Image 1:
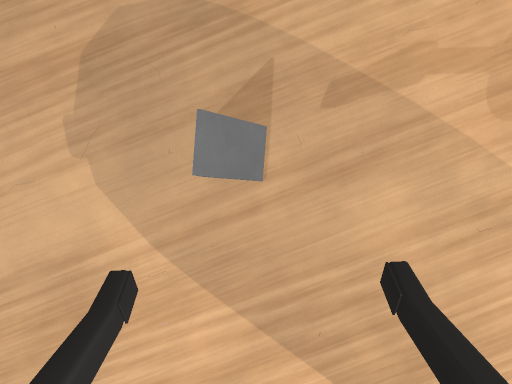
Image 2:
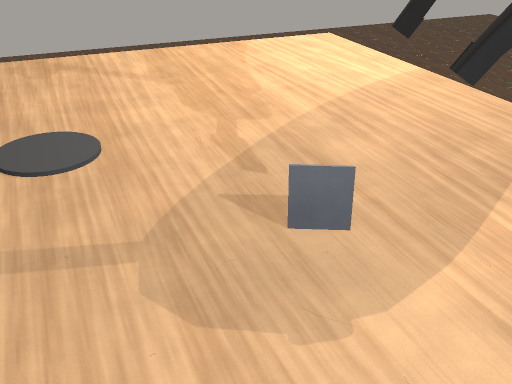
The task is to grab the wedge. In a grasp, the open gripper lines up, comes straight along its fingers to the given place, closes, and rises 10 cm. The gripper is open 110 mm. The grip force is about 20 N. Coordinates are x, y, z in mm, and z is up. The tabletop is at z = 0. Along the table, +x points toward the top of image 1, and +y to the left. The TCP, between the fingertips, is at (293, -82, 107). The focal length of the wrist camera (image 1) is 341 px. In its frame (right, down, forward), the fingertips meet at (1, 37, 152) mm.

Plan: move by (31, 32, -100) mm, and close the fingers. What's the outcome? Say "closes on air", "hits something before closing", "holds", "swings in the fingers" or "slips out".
closes on air
